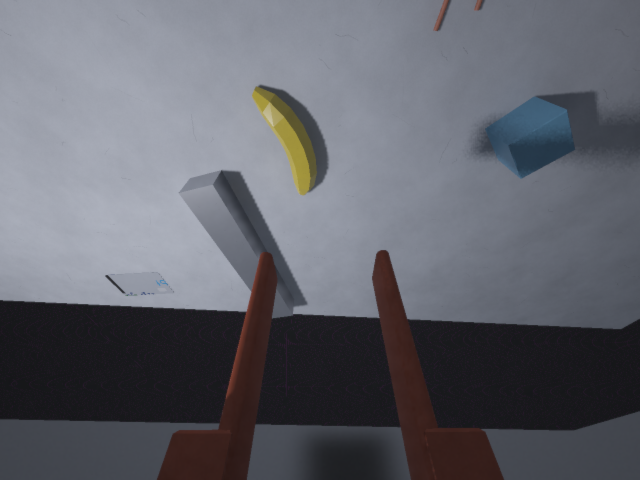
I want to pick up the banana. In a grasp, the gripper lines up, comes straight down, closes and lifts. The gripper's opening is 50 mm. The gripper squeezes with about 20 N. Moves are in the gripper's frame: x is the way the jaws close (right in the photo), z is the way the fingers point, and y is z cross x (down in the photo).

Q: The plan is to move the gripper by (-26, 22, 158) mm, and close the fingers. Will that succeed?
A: Yes.
